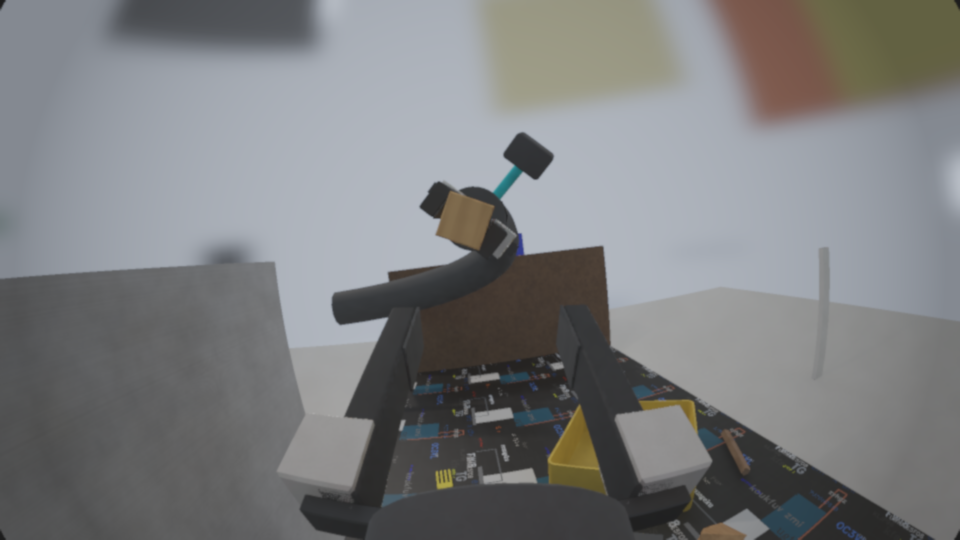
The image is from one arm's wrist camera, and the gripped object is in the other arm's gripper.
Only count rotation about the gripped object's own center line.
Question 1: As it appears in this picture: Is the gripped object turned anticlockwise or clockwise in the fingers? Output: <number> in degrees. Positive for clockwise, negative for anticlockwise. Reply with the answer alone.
-18
